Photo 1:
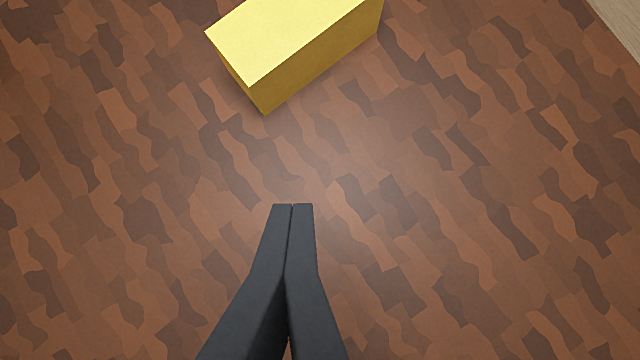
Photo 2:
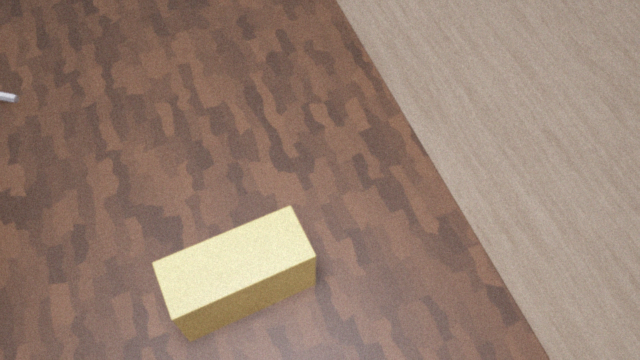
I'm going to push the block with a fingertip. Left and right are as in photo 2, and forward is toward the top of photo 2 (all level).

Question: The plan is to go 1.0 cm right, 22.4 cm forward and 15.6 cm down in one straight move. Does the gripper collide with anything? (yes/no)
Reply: yes
